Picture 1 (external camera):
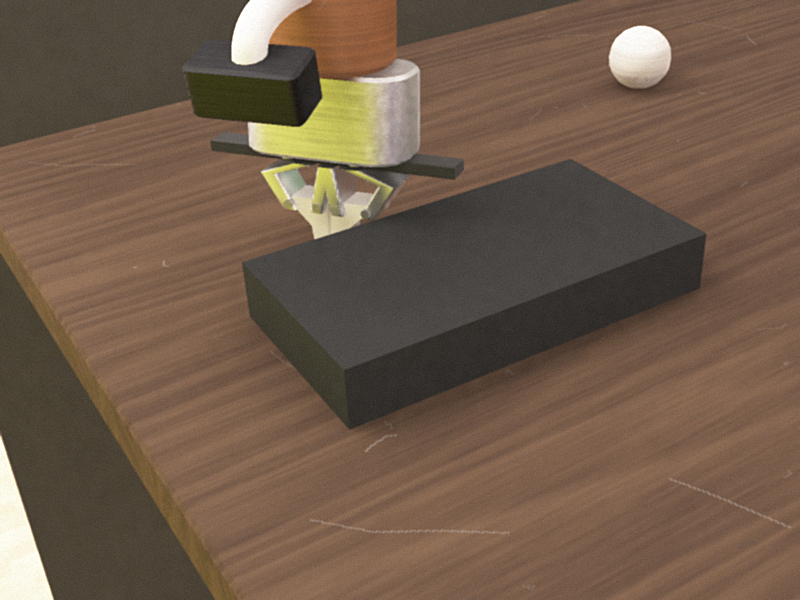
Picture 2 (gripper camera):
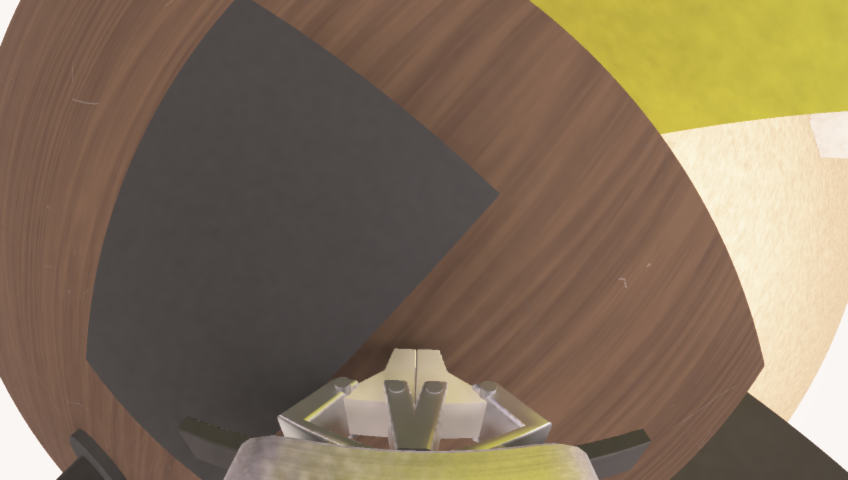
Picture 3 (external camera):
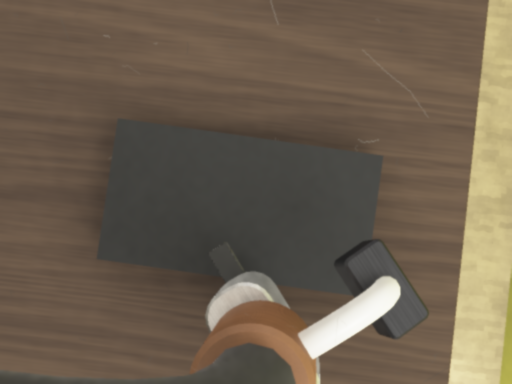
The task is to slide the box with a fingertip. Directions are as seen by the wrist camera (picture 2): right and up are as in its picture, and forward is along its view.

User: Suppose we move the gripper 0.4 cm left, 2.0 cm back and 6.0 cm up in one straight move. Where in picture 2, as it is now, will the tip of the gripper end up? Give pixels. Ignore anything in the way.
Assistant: (397, 183)

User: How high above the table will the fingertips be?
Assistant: 1.9 cm

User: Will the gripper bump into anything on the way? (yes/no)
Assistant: yes

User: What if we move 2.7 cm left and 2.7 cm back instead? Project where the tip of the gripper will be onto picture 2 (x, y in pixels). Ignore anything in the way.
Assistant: (317, 399)

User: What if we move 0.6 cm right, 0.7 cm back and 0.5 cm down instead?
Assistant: (434, 387)

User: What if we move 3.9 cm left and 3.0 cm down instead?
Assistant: (317, 427)
